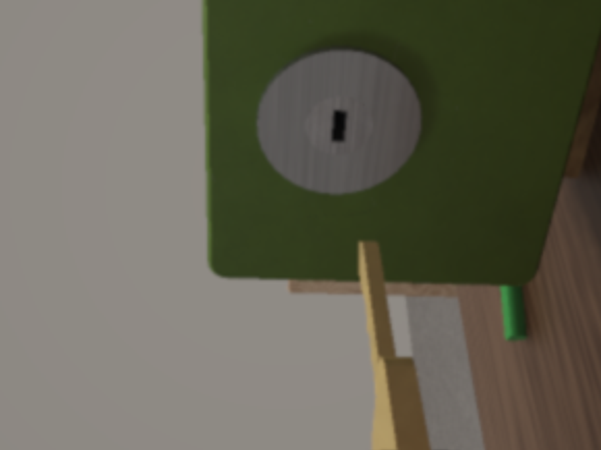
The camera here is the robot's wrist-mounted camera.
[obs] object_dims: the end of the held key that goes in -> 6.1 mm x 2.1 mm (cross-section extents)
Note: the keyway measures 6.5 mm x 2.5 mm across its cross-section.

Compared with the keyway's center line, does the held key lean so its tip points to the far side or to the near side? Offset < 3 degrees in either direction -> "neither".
neither

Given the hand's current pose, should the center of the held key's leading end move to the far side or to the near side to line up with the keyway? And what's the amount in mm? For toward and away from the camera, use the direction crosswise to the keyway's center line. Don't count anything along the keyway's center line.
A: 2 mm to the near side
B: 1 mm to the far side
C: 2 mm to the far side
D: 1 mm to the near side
C

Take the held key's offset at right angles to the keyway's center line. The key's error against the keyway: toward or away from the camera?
Toward

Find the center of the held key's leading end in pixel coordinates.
(366, 246)

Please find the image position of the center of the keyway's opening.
(339, 126)

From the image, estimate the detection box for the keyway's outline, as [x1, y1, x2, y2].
[331, 110, 347, 141]

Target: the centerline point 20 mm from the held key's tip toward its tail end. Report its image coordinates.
(382, 352)

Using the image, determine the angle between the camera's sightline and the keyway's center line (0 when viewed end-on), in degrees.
30

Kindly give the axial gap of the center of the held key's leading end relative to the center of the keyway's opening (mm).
39

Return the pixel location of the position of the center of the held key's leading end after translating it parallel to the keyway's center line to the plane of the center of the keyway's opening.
(348, 113)

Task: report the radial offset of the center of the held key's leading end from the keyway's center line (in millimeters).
3
